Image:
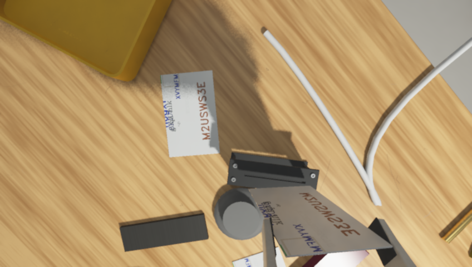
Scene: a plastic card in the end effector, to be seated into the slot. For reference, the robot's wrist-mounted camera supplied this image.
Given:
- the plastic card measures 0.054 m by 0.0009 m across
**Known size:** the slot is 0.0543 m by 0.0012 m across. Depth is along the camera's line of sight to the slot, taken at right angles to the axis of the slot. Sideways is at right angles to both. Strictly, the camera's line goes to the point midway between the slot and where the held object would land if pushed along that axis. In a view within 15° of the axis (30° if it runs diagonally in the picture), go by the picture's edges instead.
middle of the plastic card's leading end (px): [279, 187]
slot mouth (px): [274, 178]
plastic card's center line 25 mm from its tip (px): [291, 199]
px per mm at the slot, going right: 1.1
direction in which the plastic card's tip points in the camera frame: [-0.13, -0.12, 0.98]
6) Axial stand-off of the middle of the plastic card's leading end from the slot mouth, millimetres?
Can't tell exactly from this far: roughly 0 to 18 mm. A closer look would help.
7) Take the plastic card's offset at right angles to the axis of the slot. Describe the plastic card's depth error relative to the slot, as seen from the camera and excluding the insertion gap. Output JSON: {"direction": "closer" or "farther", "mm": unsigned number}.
{"direction": "farther", "mm": 5}
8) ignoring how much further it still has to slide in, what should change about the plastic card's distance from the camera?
make it closer
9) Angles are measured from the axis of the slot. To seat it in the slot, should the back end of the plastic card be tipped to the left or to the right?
left
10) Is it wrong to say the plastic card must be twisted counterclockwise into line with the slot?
Yes
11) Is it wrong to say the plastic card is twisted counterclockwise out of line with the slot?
No
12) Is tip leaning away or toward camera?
toward
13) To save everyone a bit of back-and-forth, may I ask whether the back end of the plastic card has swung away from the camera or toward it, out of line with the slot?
Away
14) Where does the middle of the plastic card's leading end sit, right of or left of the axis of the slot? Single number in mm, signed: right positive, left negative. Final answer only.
0
